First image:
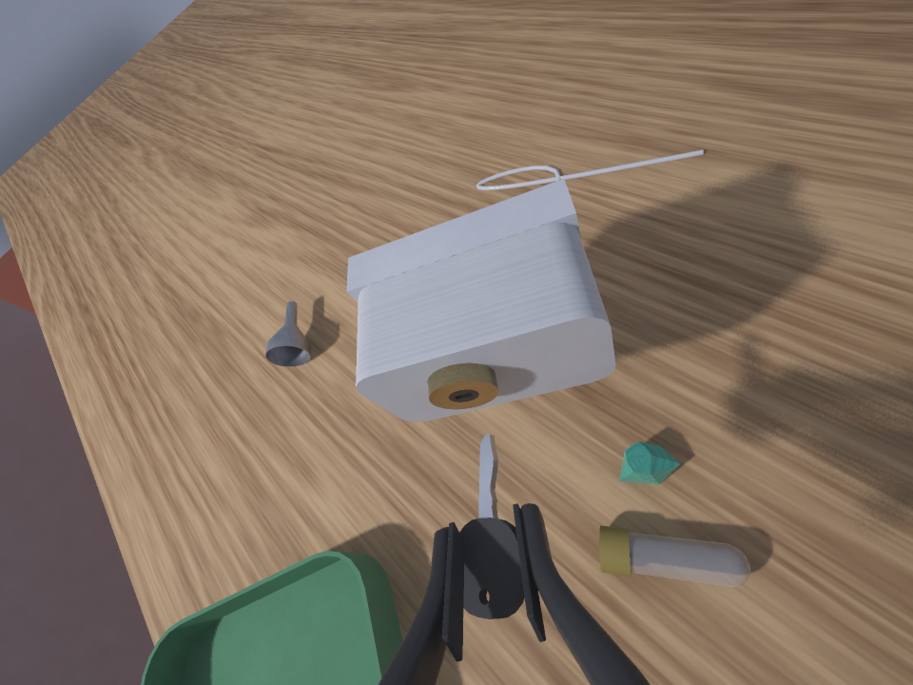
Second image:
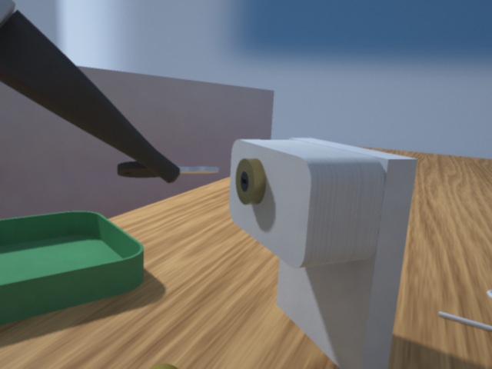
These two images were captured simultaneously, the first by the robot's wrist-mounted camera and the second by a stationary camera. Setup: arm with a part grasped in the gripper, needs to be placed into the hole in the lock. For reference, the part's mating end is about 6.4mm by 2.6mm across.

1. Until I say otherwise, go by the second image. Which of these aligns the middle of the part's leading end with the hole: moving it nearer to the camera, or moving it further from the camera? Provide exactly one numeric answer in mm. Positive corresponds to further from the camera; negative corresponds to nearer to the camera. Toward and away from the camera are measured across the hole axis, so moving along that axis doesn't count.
12.7
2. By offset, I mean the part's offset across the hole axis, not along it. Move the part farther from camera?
Yes
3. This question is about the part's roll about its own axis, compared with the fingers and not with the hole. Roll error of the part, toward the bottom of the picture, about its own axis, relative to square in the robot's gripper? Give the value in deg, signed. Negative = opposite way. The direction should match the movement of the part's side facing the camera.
-25
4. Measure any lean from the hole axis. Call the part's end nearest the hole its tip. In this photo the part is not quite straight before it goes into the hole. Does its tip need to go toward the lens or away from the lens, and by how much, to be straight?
Away from the lens, 9°
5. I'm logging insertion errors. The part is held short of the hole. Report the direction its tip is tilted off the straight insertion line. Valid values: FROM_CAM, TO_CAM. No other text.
TO_CAM
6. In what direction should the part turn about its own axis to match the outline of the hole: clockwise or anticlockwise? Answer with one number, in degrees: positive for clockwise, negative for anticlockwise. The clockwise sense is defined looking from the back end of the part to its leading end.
22
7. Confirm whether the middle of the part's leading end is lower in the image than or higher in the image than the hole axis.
higher
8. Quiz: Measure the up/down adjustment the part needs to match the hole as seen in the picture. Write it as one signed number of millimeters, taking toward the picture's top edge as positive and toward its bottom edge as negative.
-7.4 mm
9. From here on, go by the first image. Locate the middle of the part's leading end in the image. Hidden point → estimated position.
[489, 435]
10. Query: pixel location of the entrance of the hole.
[463, 396]
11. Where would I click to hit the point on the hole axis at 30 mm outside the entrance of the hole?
[472, 471]
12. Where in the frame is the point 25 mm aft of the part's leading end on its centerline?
[488, 512]
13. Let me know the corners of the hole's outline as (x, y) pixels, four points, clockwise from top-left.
[454, 396], [470, 392], [473, 395], [457, 399]
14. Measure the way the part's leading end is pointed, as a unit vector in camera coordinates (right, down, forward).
[0.04, -0.89, 0.45]
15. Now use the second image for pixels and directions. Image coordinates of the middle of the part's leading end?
[218, 169]
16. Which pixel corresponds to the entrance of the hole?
[244, 181]
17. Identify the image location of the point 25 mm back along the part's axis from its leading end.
[172, 169]
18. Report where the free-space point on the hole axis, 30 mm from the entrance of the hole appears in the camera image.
[196, 183]
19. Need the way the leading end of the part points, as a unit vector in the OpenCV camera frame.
[0.97, -0.01, 0.25]
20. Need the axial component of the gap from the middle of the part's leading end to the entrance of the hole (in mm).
21.3
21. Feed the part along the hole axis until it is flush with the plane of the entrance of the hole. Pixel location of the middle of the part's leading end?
[253, 169]
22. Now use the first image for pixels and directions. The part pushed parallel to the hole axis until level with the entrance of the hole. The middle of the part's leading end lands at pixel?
[482, 380]
